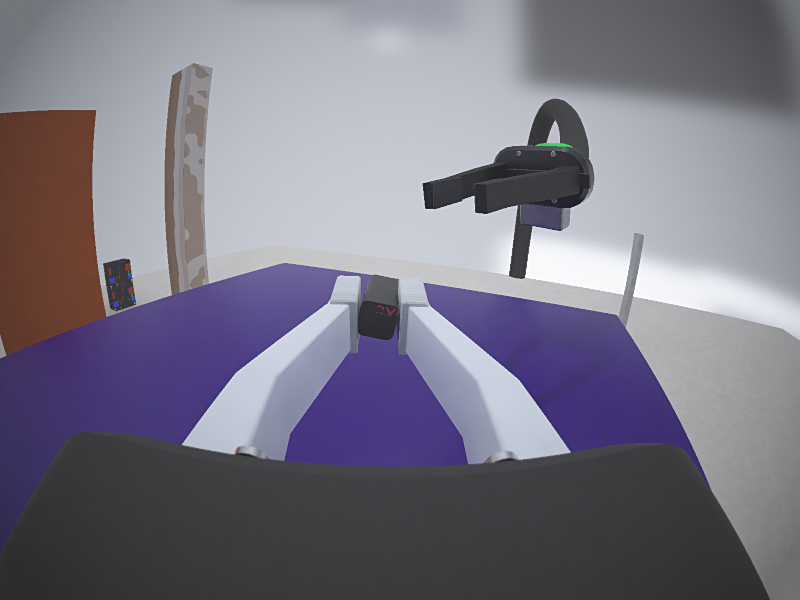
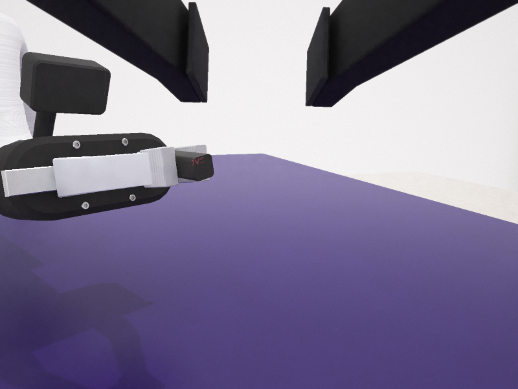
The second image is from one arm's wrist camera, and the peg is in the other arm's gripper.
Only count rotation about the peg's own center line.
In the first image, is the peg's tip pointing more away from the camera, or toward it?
away
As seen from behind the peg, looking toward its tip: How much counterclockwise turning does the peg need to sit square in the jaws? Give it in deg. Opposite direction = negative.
9.7
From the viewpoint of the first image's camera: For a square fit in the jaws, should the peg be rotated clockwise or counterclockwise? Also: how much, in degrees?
counterclockwise, 9.7°
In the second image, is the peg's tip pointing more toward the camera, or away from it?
toward
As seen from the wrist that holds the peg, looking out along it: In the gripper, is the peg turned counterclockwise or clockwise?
clockwise
